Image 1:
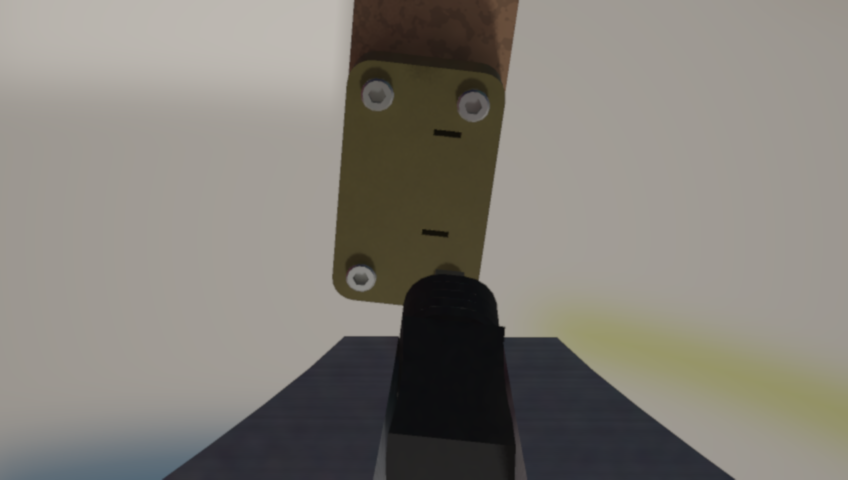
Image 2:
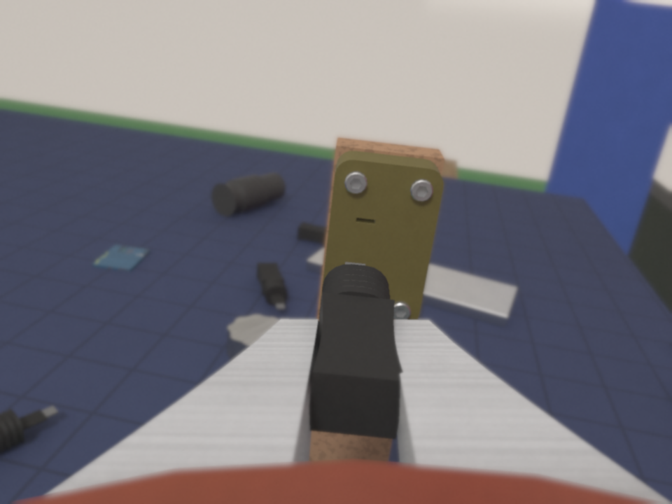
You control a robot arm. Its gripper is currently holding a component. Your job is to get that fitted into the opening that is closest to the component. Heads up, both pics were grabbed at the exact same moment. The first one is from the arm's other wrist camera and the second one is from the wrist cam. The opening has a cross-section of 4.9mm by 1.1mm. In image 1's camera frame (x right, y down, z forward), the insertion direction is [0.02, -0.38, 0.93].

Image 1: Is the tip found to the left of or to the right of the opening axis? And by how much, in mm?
Right, 3 mm
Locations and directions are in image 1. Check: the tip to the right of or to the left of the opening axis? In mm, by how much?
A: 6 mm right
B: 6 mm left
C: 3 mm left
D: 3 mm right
D
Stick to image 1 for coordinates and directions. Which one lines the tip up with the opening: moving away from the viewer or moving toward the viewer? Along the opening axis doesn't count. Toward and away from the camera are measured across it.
Away
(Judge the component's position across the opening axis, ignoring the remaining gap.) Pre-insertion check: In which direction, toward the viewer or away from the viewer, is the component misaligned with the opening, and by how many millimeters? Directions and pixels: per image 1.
Toward the viewer, 2 mm
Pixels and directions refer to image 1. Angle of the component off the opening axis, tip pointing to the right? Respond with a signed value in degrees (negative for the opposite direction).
0
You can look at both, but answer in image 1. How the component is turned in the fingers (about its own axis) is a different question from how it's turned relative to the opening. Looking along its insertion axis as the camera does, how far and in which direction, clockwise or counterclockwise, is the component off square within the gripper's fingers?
It's 6° clockwise off square in the fingers.
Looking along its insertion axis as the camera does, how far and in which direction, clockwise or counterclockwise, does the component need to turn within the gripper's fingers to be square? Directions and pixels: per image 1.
It needs to turn 6° counterclockwise in the fingers.
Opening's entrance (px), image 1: [435, 233]
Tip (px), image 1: [449, 272]
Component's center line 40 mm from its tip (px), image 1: [448, 422]
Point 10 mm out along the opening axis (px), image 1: [434, 254]
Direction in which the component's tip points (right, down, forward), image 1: [0.03, -0.38, 0.92]
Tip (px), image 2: [355, 264]
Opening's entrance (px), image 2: [365, 221]
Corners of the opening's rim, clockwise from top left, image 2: [356, 217], [375, 220], [374, 224], [356, 221]
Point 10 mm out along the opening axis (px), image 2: [366, 234]
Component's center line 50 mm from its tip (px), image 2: [355, 406]
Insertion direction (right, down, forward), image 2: [0.04, -0.39, 0.92]
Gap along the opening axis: 22 mm
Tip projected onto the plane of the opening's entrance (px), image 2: [355, 229]
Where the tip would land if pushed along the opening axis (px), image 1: [448, 221]
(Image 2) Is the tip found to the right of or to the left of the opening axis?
Left
